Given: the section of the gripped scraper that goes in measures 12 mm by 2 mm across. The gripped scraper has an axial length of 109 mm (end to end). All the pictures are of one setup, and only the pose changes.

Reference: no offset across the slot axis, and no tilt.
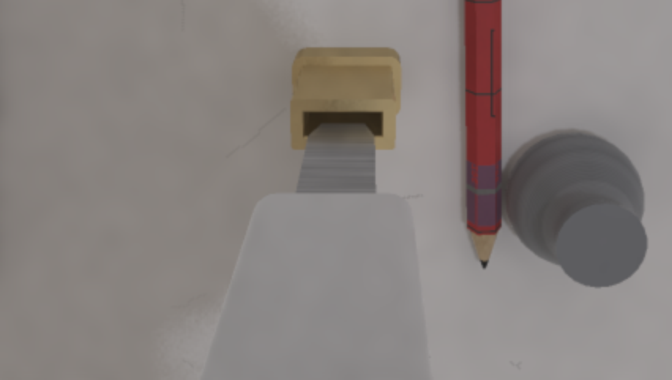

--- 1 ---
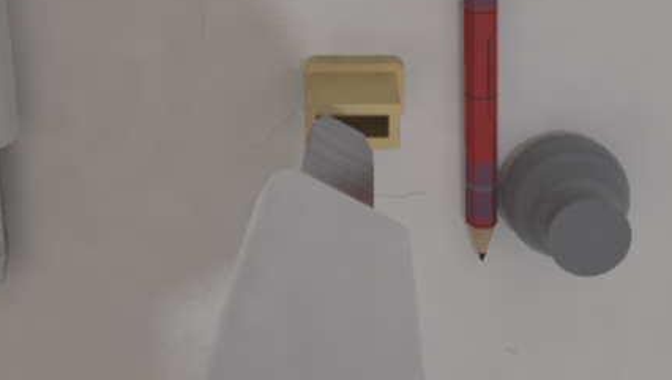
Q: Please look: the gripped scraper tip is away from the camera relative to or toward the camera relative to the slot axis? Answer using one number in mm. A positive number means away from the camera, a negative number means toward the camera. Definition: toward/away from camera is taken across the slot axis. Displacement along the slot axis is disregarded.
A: -5.1
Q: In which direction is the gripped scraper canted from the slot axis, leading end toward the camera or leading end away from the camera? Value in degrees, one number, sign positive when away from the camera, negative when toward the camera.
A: 0
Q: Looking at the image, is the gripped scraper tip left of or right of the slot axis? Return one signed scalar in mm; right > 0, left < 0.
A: -1.9
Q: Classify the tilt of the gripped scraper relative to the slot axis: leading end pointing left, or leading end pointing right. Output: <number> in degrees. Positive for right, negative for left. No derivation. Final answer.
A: 0
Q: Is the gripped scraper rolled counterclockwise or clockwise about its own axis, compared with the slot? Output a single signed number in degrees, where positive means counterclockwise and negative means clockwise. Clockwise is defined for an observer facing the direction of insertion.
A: -29
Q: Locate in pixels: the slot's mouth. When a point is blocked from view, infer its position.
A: x=352, y=127
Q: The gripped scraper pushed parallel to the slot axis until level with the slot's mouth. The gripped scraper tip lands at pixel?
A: x=345, y=103
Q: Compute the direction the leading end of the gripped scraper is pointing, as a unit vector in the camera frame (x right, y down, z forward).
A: [0.00, -0.19, 0.98]
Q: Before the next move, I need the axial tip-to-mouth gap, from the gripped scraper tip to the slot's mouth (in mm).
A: 13.3 mm

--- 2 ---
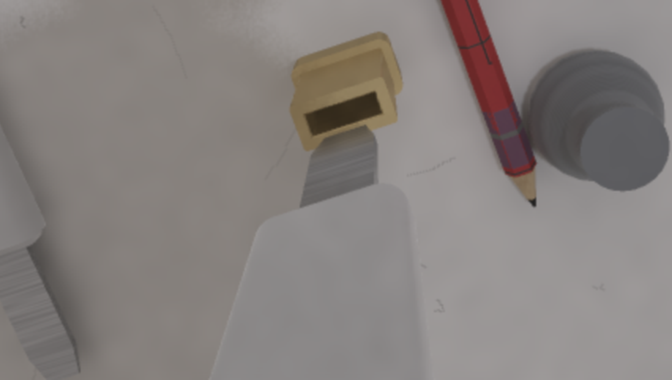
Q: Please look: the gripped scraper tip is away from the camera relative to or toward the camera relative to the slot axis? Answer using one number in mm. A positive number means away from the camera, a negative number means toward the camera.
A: 0.8
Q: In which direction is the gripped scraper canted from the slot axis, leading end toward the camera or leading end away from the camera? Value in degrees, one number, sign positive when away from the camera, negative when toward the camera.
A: 1
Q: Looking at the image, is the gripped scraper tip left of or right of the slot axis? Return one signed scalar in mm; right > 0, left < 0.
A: 0.8
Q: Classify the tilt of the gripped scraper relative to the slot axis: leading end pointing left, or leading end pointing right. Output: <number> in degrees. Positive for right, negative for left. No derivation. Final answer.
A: 0
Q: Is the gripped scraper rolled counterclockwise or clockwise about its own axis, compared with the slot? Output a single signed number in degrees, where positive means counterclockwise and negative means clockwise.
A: 0
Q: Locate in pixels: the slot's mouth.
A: x=343, y=114
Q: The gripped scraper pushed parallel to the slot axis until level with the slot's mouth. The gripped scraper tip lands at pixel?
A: x=347, y=118
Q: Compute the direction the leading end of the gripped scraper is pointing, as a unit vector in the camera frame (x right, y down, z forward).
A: [0.01, -0.18, 0.98]
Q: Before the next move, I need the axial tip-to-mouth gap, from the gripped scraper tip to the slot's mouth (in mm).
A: 8.3 mm

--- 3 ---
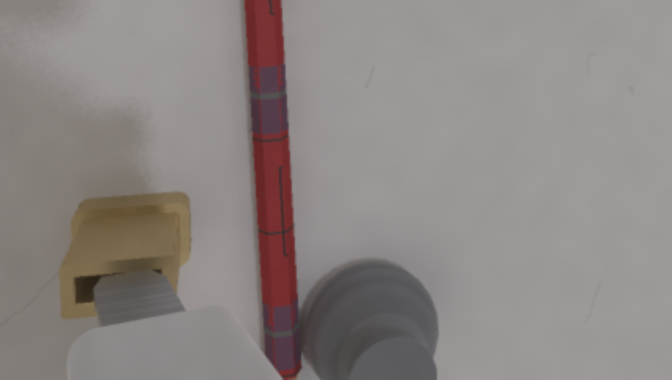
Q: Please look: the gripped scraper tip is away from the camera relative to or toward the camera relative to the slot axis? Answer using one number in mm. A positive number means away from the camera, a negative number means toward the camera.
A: -2.7
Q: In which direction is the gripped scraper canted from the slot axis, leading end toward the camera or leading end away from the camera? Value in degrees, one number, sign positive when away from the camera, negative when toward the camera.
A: 10
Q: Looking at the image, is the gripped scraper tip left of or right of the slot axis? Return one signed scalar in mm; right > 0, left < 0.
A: 0.7
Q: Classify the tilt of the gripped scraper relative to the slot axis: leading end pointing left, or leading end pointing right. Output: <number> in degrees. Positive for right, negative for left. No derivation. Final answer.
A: -9
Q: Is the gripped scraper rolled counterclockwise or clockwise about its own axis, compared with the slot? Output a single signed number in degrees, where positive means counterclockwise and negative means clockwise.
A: 0
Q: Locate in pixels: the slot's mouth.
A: x=118, y=287
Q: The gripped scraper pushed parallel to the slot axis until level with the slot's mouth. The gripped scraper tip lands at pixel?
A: x=126, y=273
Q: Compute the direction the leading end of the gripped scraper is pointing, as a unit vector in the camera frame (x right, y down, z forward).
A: [-0.40, 0.06, 0.91]
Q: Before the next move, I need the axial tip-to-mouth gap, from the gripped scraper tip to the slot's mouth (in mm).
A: 1.1 mm

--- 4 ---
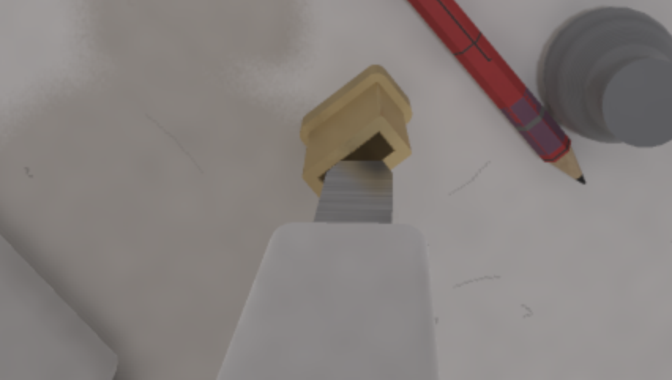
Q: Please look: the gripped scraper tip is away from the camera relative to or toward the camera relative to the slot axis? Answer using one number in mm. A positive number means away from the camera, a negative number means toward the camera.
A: -1.3
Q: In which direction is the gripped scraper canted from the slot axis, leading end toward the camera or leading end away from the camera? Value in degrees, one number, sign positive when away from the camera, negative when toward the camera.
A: 3
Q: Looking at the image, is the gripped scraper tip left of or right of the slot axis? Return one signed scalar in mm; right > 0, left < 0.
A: 1.0
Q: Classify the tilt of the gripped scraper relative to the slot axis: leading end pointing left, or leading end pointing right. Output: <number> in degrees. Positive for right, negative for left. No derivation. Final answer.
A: 3
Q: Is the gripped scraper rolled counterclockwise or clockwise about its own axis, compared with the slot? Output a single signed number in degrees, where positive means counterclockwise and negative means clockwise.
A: -38
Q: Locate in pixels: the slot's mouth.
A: x=356, y=164
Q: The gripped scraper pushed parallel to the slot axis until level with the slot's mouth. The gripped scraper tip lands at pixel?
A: x=361, y=158
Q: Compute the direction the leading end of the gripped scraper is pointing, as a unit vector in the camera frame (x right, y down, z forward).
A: [0.04, -0.12, 0.99]
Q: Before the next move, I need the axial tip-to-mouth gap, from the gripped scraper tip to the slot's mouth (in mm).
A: 2.4 mm

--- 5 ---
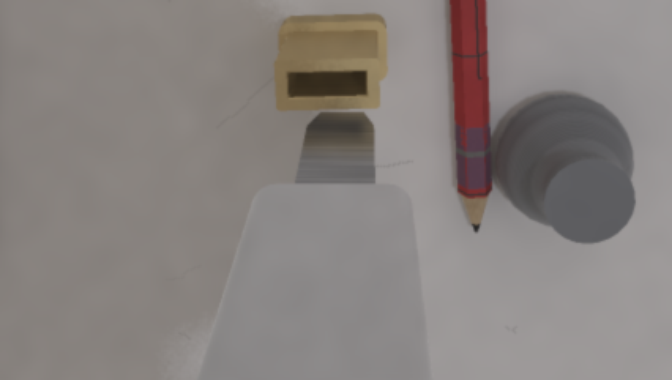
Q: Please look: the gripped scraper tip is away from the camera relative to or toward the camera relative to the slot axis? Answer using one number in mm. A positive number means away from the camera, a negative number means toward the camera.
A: 4.5
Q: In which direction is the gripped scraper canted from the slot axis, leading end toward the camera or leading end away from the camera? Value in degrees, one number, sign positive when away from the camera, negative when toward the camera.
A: -1
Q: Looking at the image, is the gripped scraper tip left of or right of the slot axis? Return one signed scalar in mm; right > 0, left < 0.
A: 3.5
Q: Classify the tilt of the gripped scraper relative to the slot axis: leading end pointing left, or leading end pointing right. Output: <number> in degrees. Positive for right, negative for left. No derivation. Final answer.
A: 0
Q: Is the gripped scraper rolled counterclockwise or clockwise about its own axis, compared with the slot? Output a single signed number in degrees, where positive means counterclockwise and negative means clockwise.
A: -2
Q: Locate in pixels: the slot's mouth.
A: x=327, y=84
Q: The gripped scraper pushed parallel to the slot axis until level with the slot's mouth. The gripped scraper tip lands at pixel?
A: x=342, y=109
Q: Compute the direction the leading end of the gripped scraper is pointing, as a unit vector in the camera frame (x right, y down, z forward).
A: [0.00, -0.21, 0.98]
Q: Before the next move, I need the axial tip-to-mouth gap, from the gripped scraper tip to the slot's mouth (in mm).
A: 2.8 mm

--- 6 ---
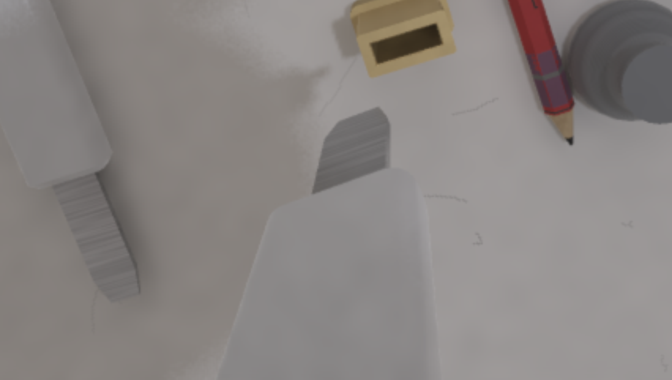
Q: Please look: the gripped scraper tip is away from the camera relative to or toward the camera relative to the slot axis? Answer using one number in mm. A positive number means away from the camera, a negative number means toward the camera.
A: 7.2
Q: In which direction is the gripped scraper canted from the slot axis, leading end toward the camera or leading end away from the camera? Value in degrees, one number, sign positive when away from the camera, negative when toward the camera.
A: -1
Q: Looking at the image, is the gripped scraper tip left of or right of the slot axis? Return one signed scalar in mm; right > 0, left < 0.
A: -10.5
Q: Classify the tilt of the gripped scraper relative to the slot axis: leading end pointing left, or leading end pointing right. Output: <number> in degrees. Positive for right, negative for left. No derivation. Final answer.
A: 2
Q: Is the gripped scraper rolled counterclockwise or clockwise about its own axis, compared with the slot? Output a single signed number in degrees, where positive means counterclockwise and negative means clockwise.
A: 4
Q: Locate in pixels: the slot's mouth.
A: x=406, y=44
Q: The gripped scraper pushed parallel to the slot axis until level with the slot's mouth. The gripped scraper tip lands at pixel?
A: x=360, y=79
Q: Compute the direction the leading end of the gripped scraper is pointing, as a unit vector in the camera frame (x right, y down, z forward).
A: [0.03, -0.21, 0.98]
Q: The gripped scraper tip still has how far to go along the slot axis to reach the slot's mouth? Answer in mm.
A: Unclear when looking along the axis: roughly 14 to 31 mm. A look from the side would settle it.

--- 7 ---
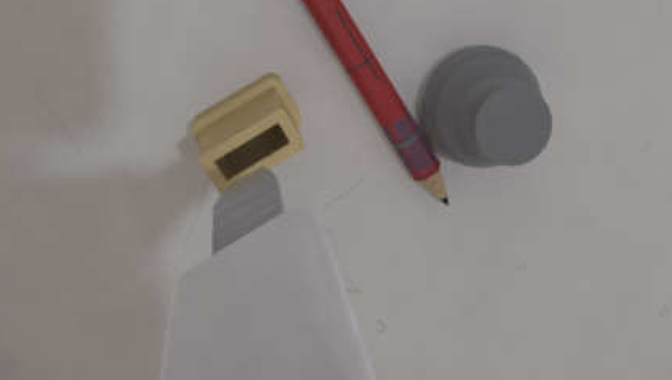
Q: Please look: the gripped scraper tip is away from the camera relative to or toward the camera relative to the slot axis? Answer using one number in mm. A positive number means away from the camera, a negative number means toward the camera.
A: 1.0
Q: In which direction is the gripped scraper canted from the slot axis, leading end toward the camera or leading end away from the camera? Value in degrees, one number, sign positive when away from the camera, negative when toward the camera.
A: -1
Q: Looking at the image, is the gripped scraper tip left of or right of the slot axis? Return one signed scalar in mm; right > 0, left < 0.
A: -2.3
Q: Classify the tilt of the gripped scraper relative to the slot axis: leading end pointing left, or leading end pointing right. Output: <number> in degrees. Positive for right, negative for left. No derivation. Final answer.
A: 1
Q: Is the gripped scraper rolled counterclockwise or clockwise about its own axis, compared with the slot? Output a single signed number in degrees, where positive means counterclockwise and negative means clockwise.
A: 0
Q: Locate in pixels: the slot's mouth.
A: x=252, y=152
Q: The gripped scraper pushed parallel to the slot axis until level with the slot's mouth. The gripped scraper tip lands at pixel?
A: x=242, y=159
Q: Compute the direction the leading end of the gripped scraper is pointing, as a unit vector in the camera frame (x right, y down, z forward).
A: [-0.19, -0.09, 0.98]
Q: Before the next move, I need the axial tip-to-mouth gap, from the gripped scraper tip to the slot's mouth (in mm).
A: 13.2 mm
